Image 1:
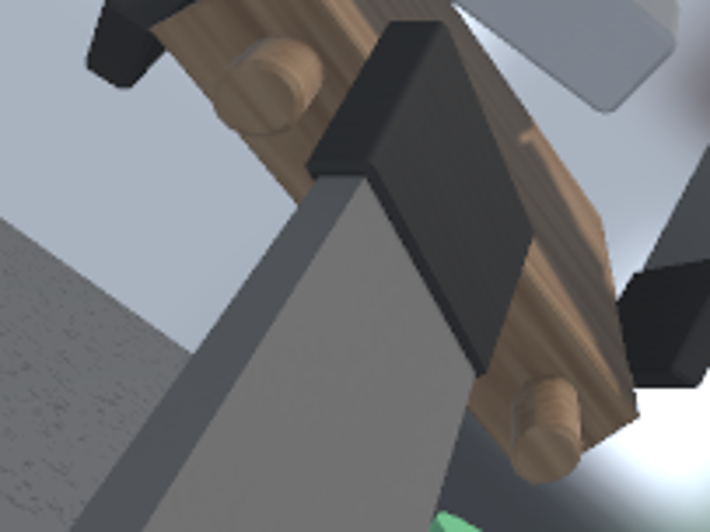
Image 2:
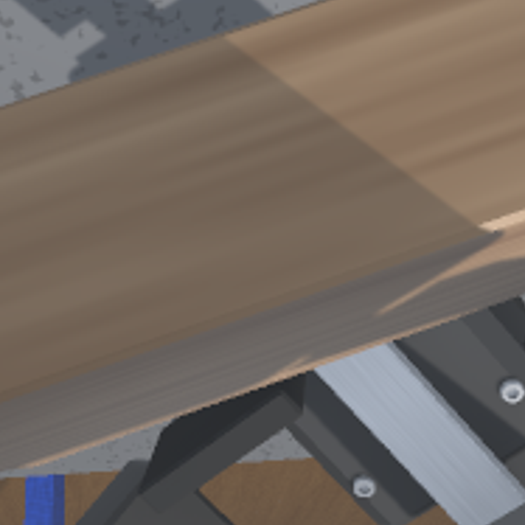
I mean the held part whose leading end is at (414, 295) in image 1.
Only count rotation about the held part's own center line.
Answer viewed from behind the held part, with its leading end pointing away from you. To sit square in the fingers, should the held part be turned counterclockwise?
no
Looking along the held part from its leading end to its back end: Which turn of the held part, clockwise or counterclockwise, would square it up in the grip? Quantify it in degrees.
counterclockwise, 19°
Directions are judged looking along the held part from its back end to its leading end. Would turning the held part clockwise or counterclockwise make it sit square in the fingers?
clockwise
